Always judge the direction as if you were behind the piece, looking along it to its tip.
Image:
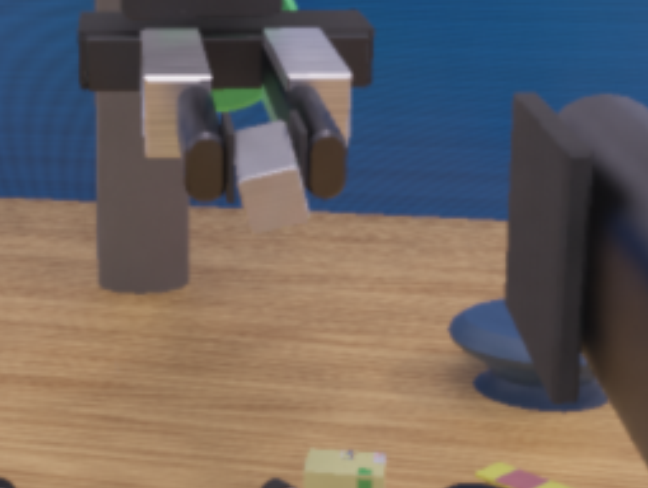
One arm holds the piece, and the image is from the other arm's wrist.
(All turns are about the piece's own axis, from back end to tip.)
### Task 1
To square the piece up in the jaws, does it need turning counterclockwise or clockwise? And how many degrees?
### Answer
14° counterclockwise
